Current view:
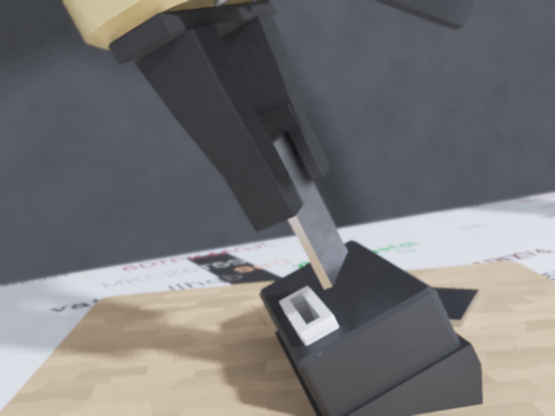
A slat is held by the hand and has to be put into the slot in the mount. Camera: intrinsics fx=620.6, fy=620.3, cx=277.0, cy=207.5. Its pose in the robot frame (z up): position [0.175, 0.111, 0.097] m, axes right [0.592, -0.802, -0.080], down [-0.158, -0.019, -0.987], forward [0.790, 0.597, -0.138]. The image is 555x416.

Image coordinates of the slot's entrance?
(303, 307)
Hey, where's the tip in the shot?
(336, 269)
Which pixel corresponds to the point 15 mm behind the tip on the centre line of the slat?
(318, 233)
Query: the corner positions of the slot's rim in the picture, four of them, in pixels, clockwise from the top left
(288, 299), (301, 292), (320, 317), (306, 325)
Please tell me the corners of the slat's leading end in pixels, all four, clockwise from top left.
(340, 254), (348, 251), (332, 287), (324, 289)
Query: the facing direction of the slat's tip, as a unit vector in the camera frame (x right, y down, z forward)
[0.45, 0.87, 0.19]
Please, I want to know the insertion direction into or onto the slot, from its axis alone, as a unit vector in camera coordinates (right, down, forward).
[0.45, 0.87, 0.19]
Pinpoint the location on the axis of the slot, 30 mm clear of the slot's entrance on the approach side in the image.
(265, 234)
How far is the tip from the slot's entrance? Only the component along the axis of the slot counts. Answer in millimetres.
6.5 mm
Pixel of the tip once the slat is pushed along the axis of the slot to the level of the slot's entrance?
(344, 285)
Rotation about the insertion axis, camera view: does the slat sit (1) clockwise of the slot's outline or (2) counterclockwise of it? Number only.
1
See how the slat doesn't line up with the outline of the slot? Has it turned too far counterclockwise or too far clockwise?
clockwise
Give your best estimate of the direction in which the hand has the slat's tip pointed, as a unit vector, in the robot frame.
[0.28, -0.26, -0.92]
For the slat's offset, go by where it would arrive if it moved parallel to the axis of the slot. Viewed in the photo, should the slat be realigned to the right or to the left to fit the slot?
Left
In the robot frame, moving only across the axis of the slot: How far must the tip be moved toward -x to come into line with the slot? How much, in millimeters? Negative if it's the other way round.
10.7
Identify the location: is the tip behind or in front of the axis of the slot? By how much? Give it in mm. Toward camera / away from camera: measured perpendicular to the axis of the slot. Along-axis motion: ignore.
1.0 mm behind
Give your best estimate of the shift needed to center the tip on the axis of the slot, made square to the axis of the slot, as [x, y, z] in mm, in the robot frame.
[-10.7, 11.0, -6.4]
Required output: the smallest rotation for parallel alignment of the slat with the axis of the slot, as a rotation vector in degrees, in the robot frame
[0, 0, 0]
